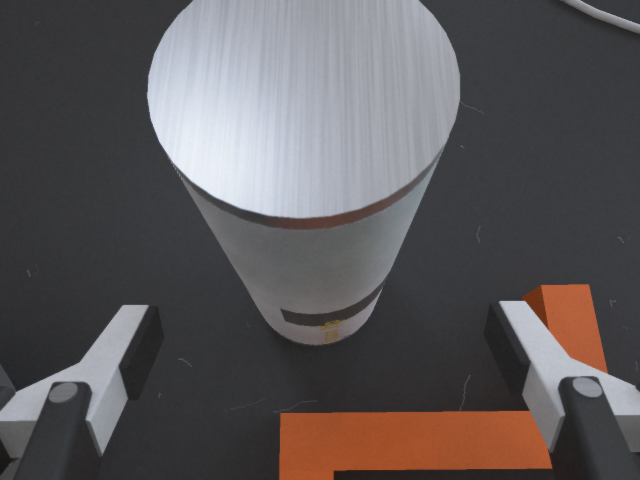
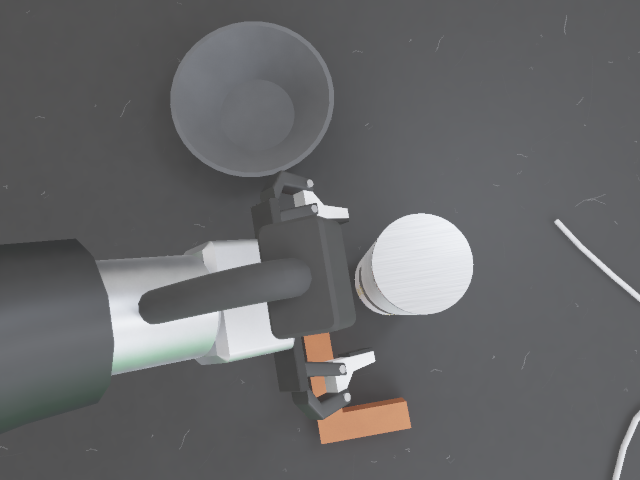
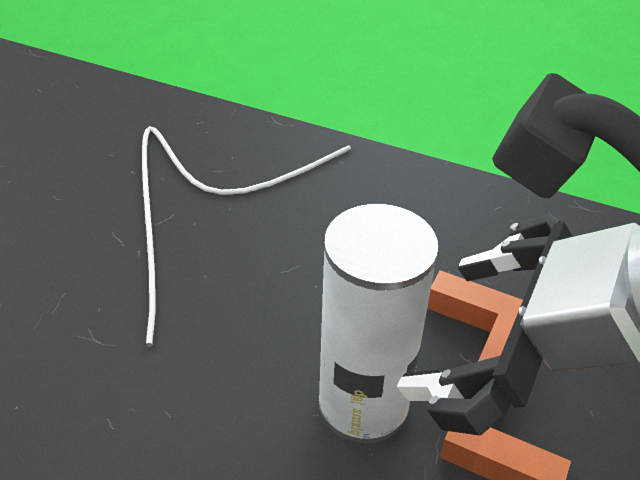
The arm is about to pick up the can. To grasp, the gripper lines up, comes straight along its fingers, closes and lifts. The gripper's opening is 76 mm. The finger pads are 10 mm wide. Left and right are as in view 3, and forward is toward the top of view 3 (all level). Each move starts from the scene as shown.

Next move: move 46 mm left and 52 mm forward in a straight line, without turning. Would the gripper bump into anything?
Yes

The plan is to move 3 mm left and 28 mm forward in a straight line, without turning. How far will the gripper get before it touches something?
About 21 mm

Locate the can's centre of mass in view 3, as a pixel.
(371, 332)
